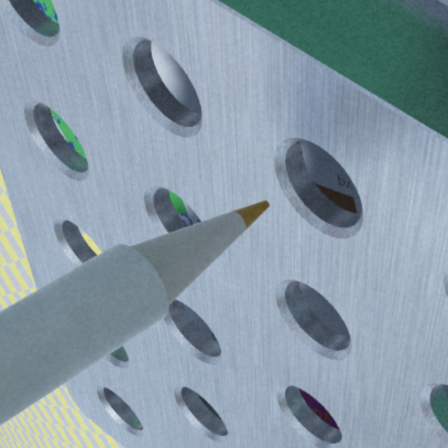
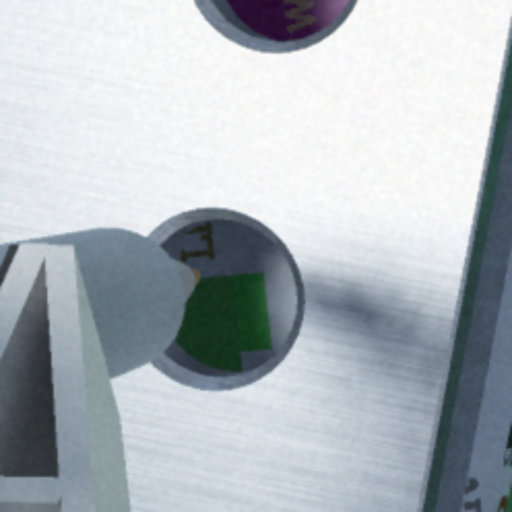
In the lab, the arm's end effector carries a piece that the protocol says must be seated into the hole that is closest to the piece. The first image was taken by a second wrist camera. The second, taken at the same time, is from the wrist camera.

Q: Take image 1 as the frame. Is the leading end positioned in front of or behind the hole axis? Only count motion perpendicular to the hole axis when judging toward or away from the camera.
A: Behind
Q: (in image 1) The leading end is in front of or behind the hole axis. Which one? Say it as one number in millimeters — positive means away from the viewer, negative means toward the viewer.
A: 0.9
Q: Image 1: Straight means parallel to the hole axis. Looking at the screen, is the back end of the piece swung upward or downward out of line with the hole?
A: upward
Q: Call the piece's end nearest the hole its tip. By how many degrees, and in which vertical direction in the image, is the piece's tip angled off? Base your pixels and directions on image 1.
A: 6° down
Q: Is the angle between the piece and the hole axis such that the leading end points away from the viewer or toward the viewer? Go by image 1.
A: Away
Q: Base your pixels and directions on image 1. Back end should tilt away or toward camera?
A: away
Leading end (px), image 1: x=266, y=203
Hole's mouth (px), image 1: x=317, y=189
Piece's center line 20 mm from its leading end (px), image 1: x=166, y=265
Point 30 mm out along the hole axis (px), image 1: x=176, y=305
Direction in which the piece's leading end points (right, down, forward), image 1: [0.61, -0.51, 0.60]
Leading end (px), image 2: x=193, y=275
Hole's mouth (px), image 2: x=213, y=299
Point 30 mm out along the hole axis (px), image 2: x=65, y=333
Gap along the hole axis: 8.0 mm
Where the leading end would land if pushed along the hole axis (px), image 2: x=228, y=269
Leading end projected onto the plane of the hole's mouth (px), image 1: x=302, y=175
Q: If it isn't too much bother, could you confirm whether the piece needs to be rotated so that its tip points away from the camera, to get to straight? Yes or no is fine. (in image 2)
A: No
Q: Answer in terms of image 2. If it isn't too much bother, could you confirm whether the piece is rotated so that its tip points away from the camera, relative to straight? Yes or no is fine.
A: Yes
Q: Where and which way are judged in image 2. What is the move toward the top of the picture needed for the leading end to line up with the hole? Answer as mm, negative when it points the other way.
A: -2.5
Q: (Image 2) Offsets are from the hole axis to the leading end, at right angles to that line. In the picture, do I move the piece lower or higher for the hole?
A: Move it lower in the picture.
